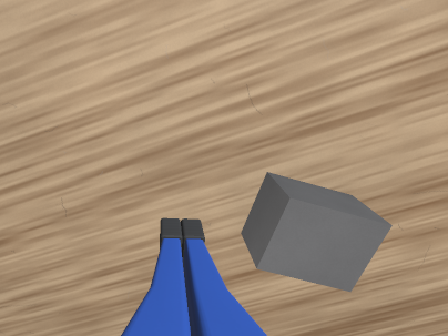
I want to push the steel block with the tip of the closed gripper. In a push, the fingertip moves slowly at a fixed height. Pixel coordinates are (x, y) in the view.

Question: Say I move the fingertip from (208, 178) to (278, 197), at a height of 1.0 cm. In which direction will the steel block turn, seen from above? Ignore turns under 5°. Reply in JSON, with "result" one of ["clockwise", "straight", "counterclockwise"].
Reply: {"result": "clockwise"}
